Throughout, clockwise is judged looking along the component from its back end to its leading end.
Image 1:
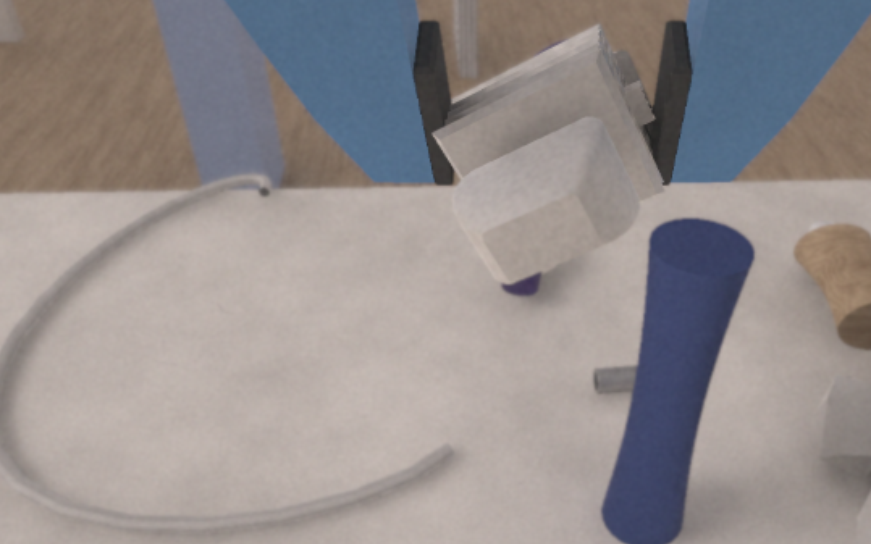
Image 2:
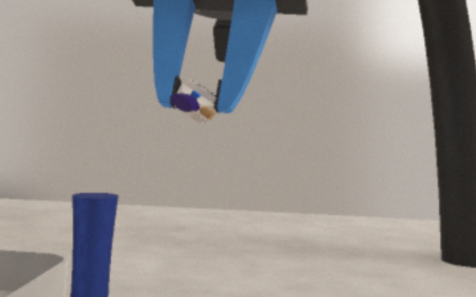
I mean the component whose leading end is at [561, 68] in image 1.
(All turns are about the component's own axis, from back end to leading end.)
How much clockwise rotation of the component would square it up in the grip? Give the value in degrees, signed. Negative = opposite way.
+27
